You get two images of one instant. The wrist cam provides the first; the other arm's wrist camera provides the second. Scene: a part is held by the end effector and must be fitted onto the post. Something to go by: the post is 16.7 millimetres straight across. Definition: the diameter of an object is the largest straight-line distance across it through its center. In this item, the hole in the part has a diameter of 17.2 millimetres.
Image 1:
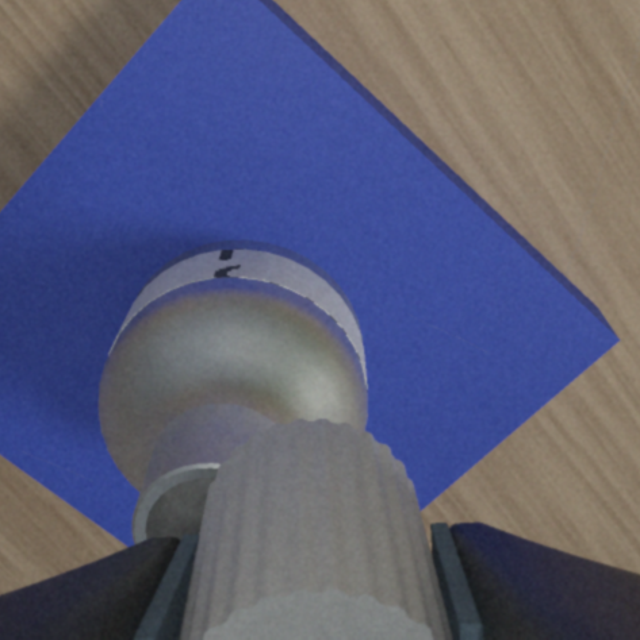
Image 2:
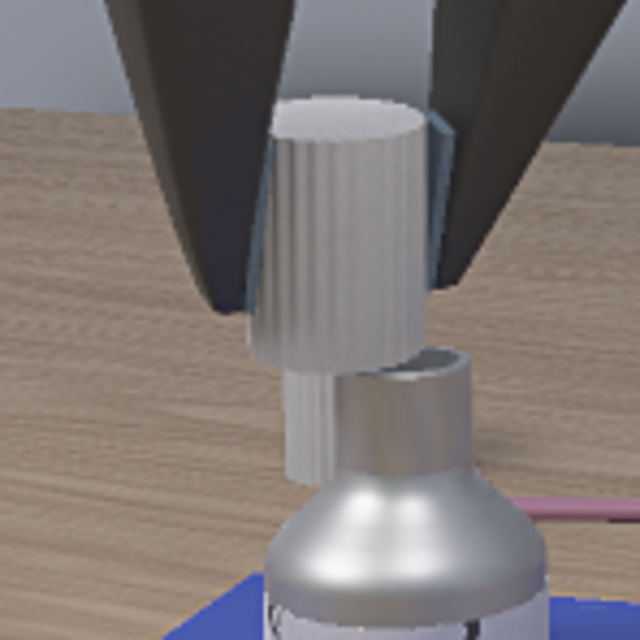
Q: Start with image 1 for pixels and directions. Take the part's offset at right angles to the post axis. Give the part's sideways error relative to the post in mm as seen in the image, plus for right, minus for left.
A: +9.9 mm
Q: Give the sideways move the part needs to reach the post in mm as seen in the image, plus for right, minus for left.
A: -9.9 mm
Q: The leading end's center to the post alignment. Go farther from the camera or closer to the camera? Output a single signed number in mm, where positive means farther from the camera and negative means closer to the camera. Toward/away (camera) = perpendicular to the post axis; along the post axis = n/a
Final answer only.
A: +6.2
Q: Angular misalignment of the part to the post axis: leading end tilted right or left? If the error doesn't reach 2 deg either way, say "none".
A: none
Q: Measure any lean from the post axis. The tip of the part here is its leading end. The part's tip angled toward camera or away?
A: away
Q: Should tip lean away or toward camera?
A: toward
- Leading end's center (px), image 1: (311, 517)
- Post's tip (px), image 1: (211, 533)
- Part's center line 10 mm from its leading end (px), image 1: (313, 575)
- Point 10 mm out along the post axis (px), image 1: (199, 601)
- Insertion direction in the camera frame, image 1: [0.00, -0.35, 0.94]
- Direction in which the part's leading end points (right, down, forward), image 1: [-0.03, -0.23, 0.97]
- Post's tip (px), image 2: (403, 359)
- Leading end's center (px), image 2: (336, 344)
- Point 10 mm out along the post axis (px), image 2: (402, 279)
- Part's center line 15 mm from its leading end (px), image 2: (335, 223)
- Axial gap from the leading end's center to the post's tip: 4.1 mm
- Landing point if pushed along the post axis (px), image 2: (336, 377)
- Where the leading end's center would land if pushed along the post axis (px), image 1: (312, 492)
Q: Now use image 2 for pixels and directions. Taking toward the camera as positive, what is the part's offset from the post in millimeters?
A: 8.5 mm
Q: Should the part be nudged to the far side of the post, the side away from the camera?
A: Yes
